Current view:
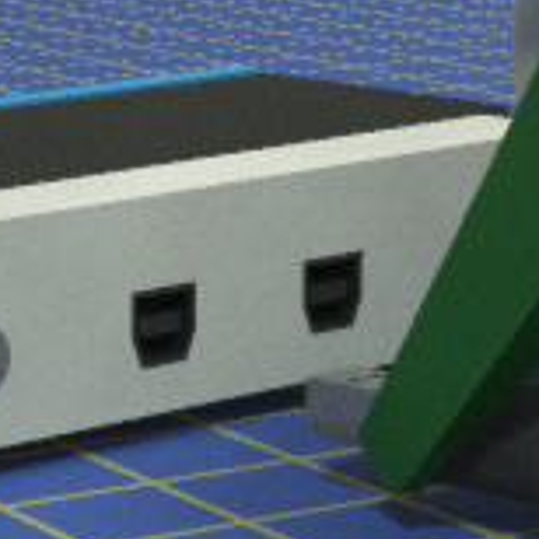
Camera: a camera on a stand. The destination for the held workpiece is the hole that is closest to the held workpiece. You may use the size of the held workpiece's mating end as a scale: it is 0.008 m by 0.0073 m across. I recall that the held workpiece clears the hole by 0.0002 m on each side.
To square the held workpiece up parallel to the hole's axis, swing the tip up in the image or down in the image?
up

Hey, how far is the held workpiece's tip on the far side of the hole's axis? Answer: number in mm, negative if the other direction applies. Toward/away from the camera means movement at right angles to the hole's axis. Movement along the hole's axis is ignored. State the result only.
1.3

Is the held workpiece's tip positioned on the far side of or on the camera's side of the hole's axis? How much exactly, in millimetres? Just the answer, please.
far side, 1.3 mm

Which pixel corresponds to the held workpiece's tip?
x=330, y=402

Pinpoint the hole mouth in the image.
x=164, y=325

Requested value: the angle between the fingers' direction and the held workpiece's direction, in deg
48 deg

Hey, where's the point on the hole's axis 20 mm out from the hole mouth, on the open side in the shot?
x=278, y=352

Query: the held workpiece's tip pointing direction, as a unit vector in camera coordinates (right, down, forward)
[-0.63, -0.22, 0.75]

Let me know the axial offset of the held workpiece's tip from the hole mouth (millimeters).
28.8 mm

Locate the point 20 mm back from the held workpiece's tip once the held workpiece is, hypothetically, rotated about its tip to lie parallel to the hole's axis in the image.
x=458, y=434

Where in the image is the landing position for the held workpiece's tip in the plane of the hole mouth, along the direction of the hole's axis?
x=163, y=360
